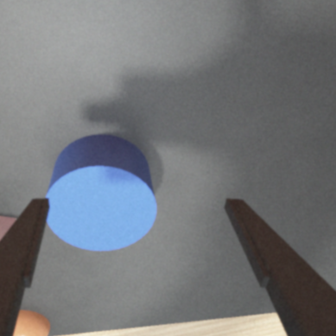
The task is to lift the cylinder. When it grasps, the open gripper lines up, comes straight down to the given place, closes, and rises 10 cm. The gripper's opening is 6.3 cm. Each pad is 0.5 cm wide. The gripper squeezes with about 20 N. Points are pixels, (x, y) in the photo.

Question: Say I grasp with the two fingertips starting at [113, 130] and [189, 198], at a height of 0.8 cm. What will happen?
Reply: A finger catches its edge, and pushes it aside.
